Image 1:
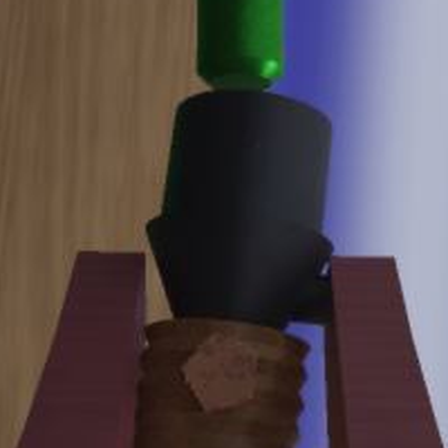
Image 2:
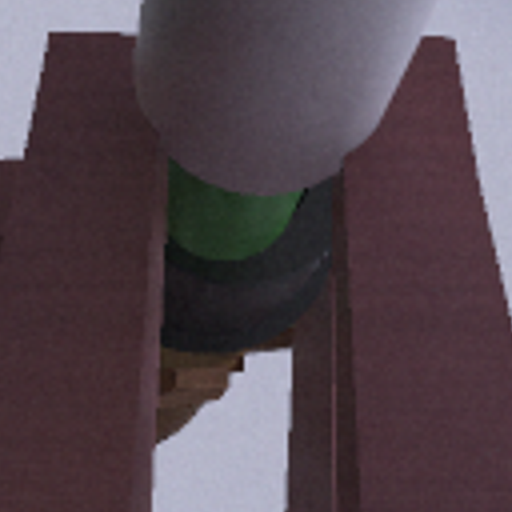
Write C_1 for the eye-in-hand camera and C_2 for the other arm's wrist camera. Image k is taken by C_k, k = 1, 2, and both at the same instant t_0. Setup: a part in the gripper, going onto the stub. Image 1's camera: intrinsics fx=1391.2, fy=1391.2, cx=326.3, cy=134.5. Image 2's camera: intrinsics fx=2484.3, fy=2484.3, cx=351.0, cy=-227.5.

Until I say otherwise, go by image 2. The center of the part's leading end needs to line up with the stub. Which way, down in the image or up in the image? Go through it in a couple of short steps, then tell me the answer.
Leading end at (239, 162), stub at (223, 194)
Gap along the axis ≈ 3.1 mm
Pushed straight on, it lands at (242, 151)
Its miss has a component of 43.6 px up in the image
Scale that way ≈ 14.45 px/mm
Offset = 43.6 / 14.45 = 3.0 mm
Answer: Down
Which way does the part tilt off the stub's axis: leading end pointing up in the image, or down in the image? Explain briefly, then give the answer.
Leading end at (239, 162)
30 mm back along its center line: (170, 274)
If it were straight, that would be at (210, 253)
The difference has a component of 22.7 px down in the image
At about 12.43 px/mm, that's 22.7 / 12.43 = 1.8 mm
Its back end leans asin(1.8 / 30) = 3° that way, so its leading end points up in the image
Answer: Up
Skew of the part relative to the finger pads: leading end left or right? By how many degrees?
6 degrees right
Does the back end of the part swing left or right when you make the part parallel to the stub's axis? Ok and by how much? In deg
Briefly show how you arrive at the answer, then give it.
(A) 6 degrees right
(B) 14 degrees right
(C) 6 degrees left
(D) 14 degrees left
Leading end at (239, 162)
30 mm back along its center line: (170, 274)
If it were straight, that would be at (210, 253)
The difference has a component of 39.8 px left
At about 12.46 px/mm, that's 39.8 / 12.46 = 3.2 mm
Its back end leans asin(3.2 / 30) = 6° that way, so its leading end points right
Answer: A
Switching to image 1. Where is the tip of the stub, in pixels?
(240, 84)
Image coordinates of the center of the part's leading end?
(254, 119)
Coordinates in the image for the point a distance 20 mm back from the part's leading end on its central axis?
(232, 295)
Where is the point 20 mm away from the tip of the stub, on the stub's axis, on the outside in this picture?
(239, 263)
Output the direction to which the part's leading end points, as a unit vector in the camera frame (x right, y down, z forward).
[0.10, -0.93, 0.36]
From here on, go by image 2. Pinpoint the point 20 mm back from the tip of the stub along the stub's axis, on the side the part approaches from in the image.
(204, 256)
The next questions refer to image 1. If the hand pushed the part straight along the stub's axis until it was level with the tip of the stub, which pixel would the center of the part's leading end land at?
(254, 93)
